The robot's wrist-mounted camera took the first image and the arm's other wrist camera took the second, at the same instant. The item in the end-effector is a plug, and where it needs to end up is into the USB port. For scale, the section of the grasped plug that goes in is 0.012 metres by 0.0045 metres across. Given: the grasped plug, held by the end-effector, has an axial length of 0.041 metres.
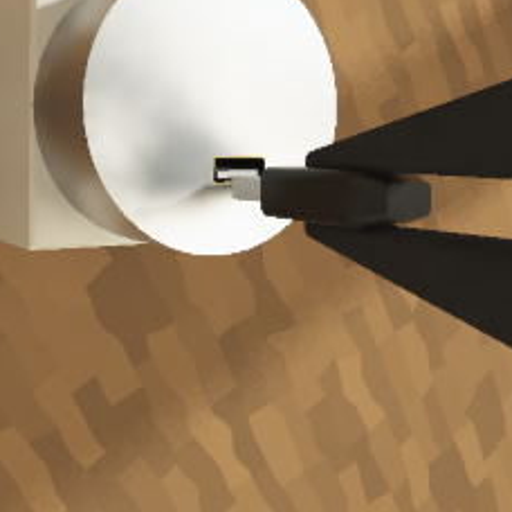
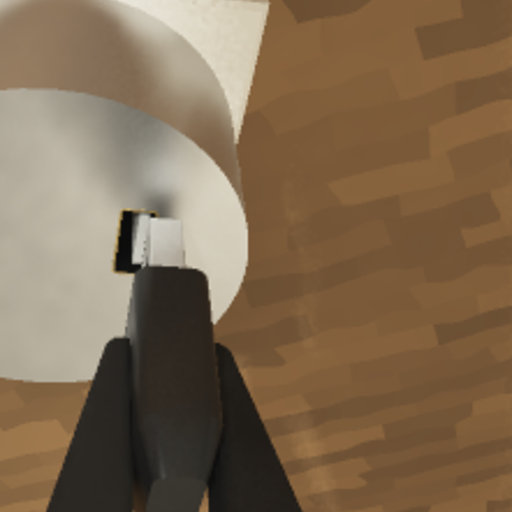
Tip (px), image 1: (255, 186)
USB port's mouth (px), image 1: (239, 169)
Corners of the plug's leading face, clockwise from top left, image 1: (231, 176), (278, 174), (278, 196), (231, 199)
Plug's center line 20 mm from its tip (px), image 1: (322, 193)
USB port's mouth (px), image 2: (134, 243)
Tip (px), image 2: (160, 250)
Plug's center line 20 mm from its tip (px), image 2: (166, 359)
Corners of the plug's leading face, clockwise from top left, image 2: (149, 216), (182, 219), (170, 282), (138, 280)
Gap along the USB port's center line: 3 mm
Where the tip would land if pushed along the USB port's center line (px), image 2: (159, 235)
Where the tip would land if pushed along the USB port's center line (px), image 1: (246, 186)
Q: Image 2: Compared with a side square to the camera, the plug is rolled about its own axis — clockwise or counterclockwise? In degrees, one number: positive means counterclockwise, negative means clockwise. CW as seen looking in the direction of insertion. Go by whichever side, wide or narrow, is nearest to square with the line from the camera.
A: -10.1
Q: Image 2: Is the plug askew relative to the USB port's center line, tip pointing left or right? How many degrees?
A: 0.8 degrees left
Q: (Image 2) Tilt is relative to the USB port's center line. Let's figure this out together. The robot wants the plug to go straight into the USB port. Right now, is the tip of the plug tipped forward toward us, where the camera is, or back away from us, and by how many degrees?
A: Back away from us, 3.0 degrees.
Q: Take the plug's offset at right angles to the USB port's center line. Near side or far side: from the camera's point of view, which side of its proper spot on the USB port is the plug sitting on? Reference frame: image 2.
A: Near side
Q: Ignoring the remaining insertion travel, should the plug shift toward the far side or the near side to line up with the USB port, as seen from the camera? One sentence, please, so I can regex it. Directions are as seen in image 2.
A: It should shift toward the far side.
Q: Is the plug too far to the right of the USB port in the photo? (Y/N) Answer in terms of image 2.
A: Y
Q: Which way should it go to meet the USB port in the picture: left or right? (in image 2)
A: Left
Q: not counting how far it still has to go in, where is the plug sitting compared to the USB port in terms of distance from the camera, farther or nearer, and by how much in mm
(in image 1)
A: farther, 2 mm
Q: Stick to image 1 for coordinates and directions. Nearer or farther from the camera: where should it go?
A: nearer
